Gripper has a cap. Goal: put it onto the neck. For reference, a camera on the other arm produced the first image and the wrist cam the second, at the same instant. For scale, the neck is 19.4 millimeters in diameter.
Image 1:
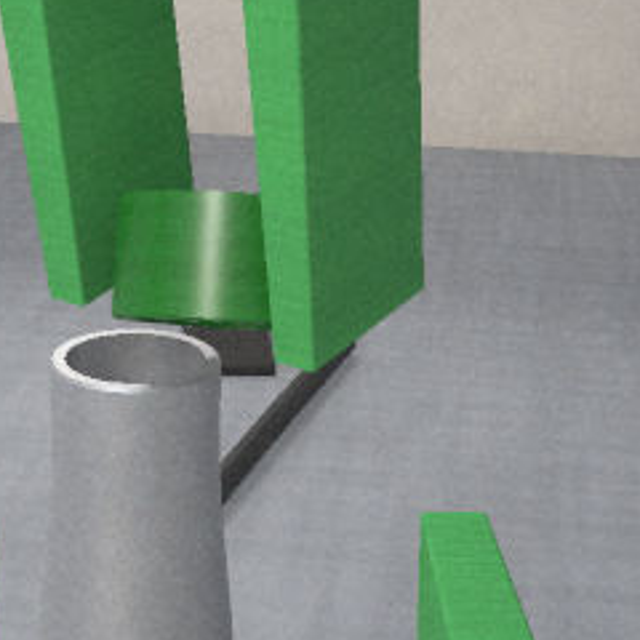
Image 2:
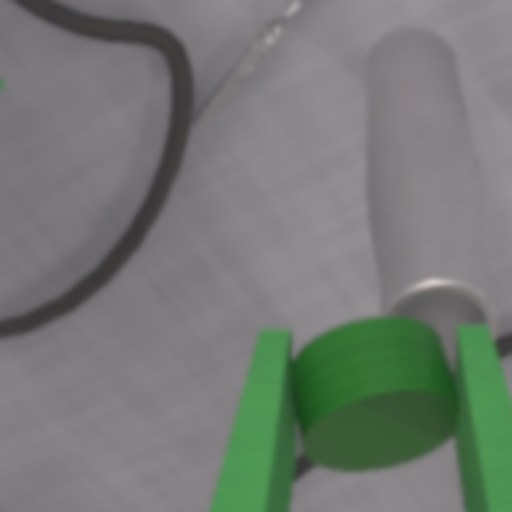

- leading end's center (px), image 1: (228, 325)
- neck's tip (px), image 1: (135, 357)
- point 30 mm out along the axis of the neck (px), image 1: (135, 96)
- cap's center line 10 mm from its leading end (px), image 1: (234, 233)
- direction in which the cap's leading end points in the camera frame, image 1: [-0.06, 1.00, -0.02]
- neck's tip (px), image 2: (440, 330)
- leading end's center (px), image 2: (366, 361)
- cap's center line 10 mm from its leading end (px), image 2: (379, 415)
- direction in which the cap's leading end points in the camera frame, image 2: [-0.20, -0.77, 0.61]
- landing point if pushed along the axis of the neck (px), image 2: (366, 336)
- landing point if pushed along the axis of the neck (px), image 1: (227, 380)
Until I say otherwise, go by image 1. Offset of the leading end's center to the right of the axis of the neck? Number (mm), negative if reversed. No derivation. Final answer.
10.2
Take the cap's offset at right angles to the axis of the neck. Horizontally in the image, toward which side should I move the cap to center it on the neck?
The left.
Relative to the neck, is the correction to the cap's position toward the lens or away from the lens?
Away from the lens
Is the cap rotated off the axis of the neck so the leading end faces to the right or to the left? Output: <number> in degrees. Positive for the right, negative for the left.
-3
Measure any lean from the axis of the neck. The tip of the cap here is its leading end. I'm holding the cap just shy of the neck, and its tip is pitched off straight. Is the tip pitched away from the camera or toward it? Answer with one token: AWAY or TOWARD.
TOWARD
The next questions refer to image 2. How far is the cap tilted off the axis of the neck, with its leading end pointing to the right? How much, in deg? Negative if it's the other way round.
-10
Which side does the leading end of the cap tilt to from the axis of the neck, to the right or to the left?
left
